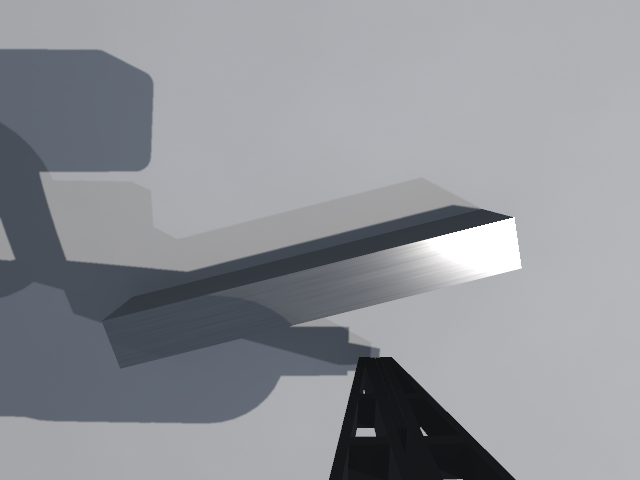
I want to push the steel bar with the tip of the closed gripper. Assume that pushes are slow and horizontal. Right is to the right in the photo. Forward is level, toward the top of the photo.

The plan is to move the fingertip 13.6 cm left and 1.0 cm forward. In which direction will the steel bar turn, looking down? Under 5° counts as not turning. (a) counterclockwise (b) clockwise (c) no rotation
c

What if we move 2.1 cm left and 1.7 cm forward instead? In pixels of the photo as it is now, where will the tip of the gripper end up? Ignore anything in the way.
[319, 327]

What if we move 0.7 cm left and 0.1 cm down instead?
[355, 367]
